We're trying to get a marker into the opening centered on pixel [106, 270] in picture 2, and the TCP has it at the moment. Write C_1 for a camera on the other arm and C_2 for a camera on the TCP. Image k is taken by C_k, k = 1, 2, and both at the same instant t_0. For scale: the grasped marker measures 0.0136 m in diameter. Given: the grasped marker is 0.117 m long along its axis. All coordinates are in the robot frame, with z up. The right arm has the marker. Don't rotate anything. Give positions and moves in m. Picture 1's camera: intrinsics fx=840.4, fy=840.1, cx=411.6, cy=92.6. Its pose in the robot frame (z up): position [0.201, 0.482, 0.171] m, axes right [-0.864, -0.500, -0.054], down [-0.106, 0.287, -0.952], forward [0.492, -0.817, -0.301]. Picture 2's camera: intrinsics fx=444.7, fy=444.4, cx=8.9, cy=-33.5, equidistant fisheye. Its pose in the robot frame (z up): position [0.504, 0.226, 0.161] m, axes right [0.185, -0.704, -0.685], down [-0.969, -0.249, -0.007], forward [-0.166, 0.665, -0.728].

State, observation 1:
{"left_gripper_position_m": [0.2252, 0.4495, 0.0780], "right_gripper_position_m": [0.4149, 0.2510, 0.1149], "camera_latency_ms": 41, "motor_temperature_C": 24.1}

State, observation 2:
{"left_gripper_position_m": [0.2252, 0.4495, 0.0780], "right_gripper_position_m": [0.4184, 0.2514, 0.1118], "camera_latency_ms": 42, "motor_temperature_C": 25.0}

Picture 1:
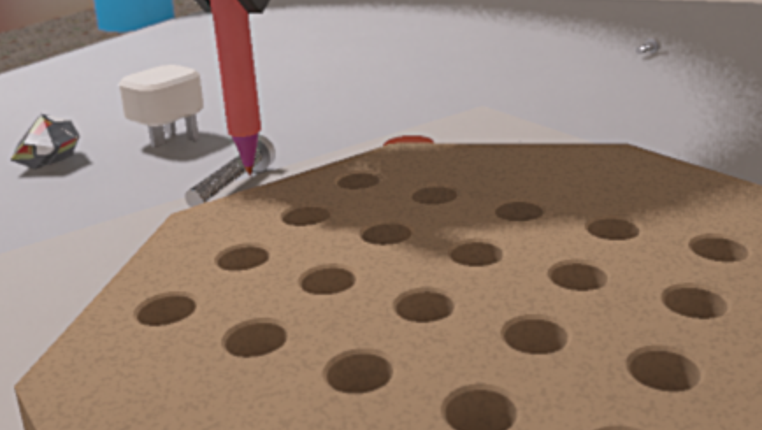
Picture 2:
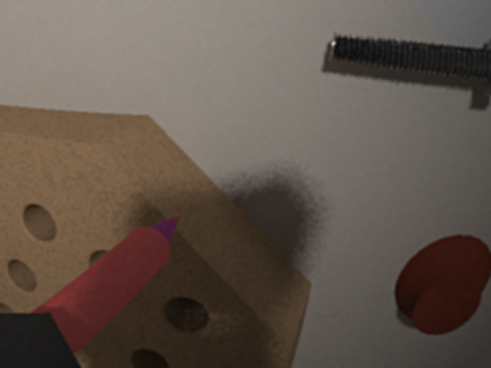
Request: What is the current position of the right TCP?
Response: [0.4184, 0.2514, 0.1118]
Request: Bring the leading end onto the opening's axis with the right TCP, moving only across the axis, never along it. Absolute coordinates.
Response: [0.3793, 0.2665, 0.1118]
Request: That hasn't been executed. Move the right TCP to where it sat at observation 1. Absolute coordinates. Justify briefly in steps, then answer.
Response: Now at [0.4184, 0.2514, 0.1118]
Move by [-0.0035, -0.0004, 0.0031]
x: 0.4184 - 0.0035 = 0.4149
y: 0.2514 - 0.0004 = 0.2510
z: 0.1118 + 0.0031 = 0.1149
=> [0.4149, 0.2510, 0.1149]
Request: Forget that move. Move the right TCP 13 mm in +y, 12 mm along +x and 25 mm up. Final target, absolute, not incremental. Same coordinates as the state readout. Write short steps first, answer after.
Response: Now at [0.4184, 0.2514, 0.1118]
Move by [0.0120, 0.0130, 0.0250]
x: 0.4184 + 0.0120 = 0.4304
y: 0.2514 + 0.0130 = 0.2644
z: 0.1118 + 0.0250 = 0.1368
=> [0.4304, 0.2644, 0.1368]
